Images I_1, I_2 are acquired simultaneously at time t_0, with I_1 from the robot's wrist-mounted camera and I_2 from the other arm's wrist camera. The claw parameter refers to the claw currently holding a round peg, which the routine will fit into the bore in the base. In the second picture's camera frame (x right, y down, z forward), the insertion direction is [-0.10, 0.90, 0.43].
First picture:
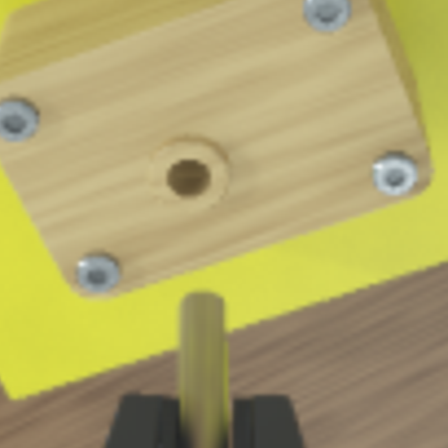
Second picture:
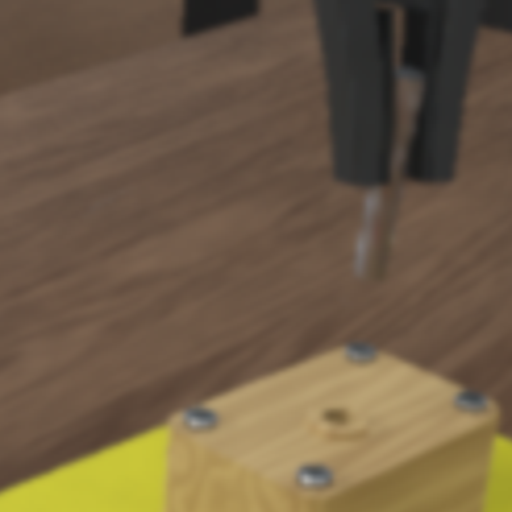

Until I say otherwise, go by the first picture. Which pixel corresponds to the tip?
[202, 307]
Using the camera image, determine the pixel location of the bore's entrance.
[189, 178]
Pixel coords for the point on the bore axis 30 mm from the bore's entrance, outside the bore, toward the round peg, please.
[179, 314]
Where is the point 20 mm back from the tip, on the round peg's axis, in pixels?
[203, 431]
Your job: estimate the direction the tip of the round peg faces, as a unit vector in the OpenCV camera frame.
[-0.05, -0.53, 0.85]
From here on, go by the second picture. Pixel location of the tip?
[369, 273]
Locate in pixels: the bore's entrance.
[338, 416]
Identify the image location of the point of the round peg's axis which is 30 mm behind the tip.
[400, 116]
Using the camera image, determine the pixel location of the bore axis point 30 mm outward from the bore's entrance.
[355, 266]
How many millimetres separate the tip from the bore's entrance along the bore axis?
28.4 mm
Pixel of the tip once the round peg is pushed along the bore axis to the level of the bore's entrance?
[352, 415]
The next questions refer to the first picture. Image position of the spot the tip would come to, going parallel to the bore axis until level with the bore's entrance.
[209, 180]
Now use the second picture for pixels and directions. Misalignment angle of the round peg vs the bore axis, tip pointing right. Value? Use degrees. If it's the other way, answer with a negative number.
-4
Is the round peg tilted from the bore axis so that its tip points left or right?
Left
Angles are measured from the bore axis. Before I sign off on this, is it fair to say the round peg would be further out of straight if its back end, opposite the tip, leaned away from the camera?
No
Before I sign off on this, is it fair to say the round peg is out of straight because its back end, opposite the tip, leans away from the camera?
No
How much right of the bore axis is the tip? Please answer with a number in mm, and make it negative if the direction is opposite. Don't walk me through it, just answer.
2.5
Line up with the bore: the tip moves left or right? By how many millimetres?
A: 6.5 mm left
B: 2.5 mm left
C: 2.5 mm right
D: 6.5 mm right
B
